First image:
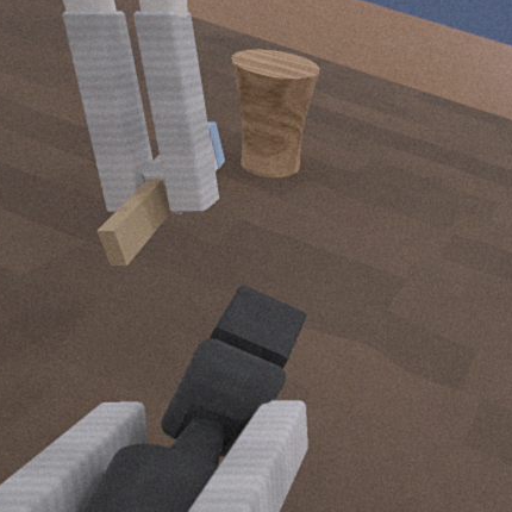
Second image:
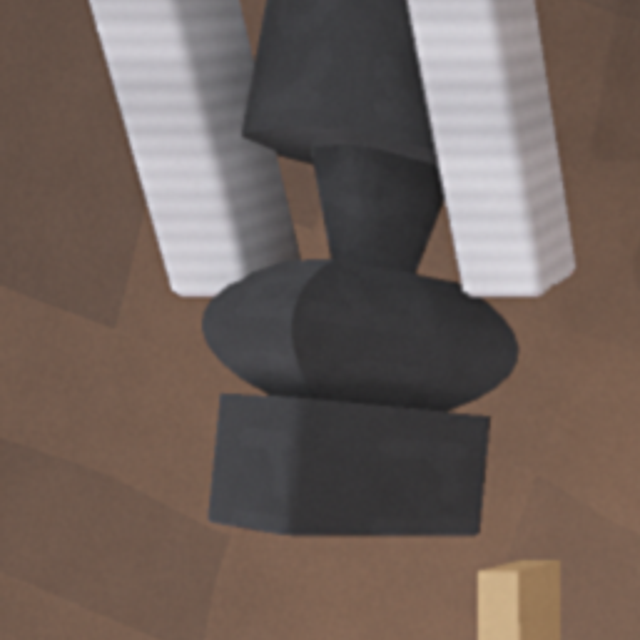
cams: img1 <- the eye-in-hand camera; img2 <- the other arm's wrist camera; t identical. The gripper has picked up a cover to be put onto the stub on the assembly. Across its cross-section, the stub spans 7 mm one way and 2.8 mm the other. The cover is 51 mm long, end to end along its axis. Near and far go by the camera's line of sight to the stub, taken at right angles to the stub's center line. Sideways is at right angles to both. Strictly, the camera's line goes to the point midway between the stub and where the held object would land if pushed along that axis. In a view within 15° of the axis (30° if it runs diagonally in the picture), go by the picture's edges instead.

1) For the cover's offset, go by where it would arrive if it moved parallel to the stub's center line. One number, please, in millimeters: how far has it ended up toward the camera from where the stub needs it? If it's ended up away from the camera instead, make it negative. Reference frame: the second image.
-24 mm
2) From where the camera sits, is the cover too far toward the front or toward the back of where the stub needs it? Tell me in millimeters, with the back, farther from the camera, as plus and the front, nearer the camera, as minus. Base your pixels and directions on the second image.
+24 mm
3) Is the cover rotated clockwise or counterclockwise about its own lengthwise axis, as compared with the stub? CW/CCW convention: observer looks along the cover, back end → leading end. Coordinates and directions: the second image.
Clockwise
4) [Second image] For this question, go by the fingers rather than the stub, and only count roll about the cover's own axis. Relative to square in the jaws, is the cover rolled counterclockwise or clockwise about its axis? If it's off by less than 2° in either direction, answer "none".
Clockwise
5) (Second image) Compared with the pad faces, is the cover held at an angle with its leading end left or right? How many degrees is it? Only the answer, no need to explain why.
Left, 5°
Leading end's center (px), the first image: (259, 326)
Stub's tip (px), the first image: (112, 248)
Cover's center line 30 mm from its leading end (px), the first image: (181, 480)
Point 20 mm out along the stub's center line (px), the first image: (38, 330)
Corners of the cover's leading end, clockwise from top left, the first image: (241, 282), (308, 312), (275, 365), (212, 339)
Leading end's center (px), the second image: (348, 529)
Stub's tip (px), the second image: (520, 565)
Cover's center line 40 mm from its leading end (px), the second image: (394, 62)
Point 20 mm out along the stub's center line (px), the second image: (517, 283)
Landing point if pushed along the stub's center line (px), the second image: (349, 542)
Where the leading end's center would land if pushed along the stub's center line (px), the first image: (261, 322)
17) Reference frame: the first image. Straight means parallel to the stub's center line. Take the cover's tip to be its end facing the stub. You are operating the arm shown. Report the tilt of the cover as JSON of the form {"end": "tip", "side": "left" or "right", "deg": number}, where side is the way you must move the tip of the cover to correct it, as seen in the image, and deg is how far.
{"end": "tip", "side": "left", "deg": 2}
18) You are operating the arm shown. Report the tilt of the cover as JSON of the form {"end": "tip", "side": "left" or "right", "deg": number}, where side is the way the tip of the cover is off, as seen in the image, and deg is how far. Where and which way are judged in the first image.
{"end": "tip", "side": "right", "deg": 2}
